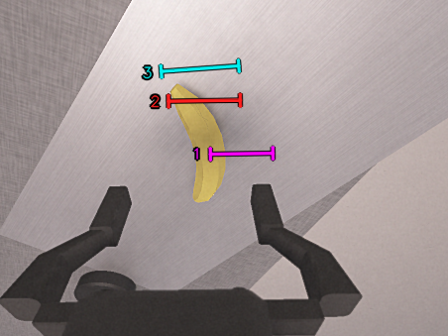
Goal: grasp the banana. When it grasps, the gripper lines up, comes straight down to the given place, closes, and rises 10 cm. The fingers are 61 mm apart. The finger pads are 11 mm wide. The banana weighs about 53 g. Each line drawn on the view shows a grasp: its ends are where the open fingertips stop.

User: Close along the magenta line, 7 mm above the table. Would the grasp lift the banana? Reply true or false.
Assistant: false
